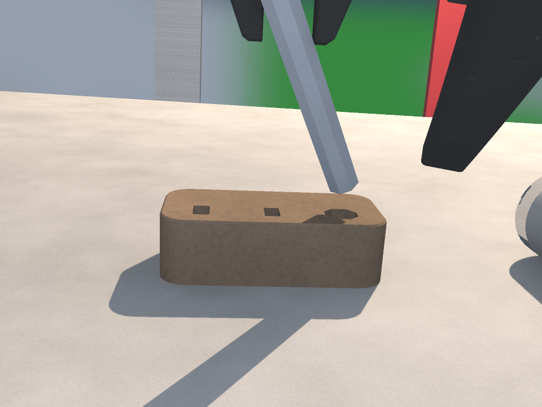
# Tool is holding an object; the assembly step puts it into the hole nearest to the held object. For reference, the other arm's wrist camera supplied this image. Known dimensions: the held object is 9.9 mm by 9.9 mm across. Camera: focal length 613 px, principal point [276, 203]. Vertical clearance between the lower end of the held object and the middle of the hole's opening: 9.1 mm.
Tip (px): [343, 184]
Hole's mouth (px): [341, 213]
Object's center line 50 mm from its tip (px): [299, 54]
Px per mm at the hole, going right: 3.0
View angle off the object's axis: 52°
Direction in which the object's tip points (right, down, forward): [0.32, 0.72, 0.61]
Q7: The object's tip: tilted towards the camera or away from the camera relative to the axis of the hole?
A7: Away
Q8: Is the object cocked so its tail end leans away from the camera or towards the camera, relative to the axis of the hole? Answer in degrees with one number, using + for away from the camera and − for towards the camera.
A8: -26
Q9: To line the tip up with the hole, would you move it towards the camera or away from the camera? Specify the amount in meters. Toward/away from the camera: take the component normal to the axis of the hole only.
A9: Towards, 0.0048 m
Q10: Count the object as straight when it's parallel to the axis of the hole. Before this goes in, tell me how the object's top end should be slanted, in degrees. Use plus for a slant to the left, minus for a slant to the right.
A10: -18°
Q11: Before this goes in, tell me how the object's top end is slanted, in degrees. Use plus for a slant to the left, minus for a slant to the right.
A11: +18°
